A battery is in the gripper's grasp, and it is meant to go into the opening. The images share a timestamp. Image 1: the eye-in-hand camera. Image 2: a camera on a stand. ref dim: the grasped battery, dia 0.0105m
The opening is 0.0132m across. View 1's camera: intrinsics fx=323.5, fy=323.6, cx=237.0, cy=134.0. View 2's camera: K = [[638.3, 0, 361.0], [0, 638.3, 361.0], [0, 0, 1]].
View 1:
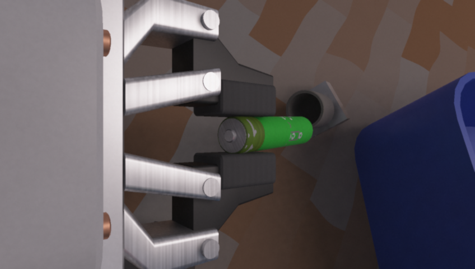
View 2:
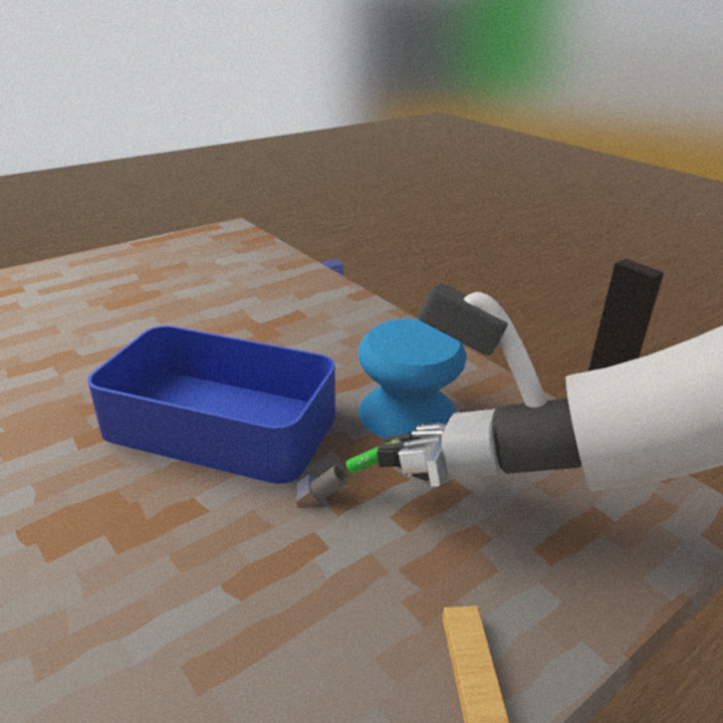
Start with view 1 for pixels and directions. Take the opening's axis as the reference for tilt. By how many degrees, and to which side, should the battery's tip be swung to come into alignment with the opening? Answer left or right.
10 degrees, left
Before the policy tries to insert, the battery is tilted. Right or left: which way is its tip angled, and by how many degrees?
Right, 10 degrees
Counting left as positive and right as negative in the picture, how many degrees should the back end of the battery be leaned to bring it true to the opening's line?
-10°
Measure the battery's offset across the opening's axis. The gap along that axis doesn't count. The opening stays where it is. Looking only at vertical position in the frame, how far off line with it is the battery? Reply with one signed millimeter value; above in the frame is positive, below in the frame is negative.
-8.0 mm
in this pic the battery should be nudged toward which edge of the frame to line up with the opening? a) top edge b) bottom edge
a
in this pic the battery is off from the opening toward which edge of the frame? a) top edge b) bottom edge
b
